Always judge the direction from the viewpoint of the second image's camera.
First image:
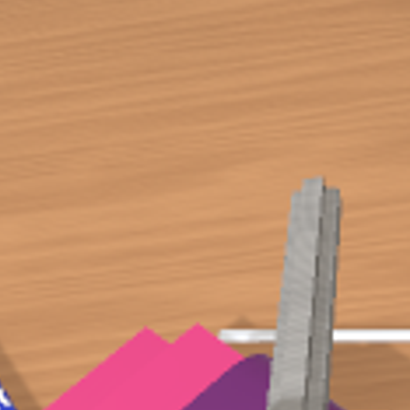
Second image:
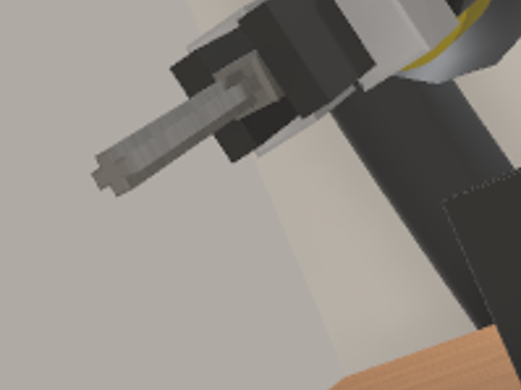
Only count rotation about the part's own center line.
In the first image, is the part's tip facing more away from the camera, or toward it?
Away
